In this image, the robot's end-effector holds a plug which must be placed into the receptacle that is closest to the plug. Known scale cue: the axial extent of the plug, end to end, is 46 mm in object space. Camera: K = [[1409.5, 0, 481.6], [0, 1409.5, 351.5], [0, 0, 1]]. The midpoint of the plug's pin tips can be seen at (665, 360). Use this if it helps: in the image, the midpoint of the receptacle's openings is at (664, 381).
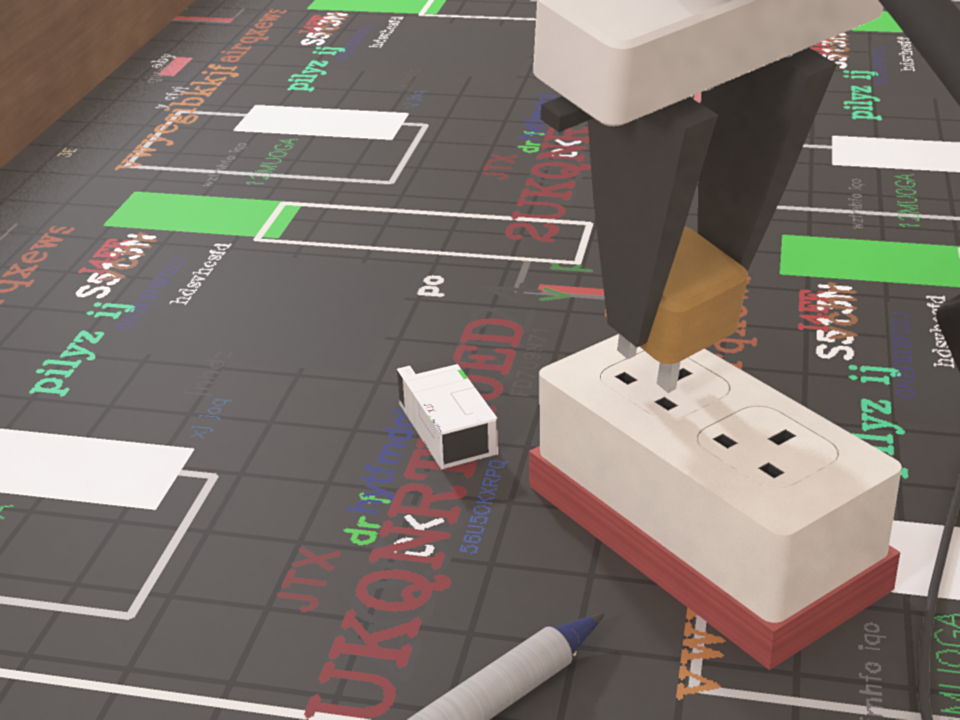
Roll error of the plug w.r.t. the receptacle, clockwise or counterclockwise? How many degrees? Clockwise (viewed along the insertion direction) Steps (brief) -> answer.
Across its tip, its midline runs from (639, 339) to (691, 381)
Matched to the receptacle, that would run from (639, 339) to (691, 381)
So it's rolled about 0°
=> 0°
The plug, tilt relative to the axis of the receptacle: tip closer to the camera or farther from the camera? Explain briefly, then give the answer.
If it were straight, the plug would be seen about 58° from end-on
It's seen about 48° from end-on
Its top leans 58 - 48 = 10° closer to the camera, so its tip points farther from the camera
=> farther
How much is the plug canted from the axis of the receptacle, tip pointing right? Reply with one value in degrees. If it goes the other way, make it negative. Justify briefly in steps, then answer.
Tip at (665, 360)
30 mm back along its center line: (674, 298)
If it were straight, that would be at (668, 290)
The difference has a component of 6.7 px right
At about 2.81 px/mm, that's 6.7 / 2.81 = 2.4 mm
Its top leans asin(2.4 / 30) = 5° that way, so its tip points left
=> -5
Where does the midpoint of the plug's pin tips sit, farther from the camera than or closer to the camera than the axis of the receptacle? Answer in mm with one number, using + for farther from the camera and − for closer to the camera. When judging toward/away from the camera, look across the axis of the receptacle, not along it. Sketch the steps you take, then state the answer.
Tip at (665, 360), receptacle at (664, 381)
Gap along the axis ≈ 9.5 mm
Pushed straight in, it lands at (664, 381)
Its miss has a component of 0.1 px farther from the camera
Scale that way ≈ 1.47 px/mm
Offset = 0.1 / 1.47 = 0.1 mm
=> 0.1
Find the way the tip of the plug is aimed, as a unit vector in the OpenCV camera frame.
[-0.03, 0.74, 0.67]
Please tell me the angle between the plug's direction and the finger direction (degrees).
0°
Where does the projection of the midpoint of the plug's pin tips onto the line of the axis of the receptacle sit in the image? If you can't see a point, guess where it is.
(665, 360)
